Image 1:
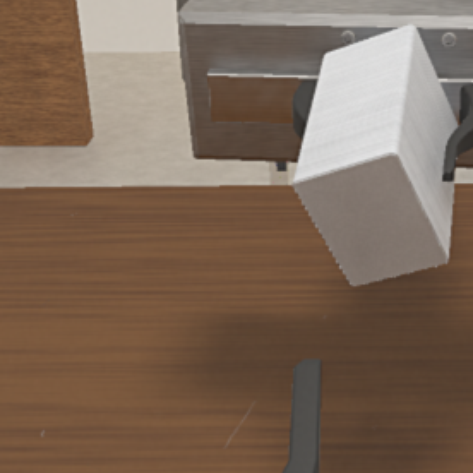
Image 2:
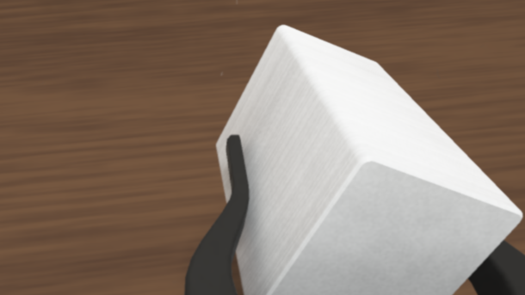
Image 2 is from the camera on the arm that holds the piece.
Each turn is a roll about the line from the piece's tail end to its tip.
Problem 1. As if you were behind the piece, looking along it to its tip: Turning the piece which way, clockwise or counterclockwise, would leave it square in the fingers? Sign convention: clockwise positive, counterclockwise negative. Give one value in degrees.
-22
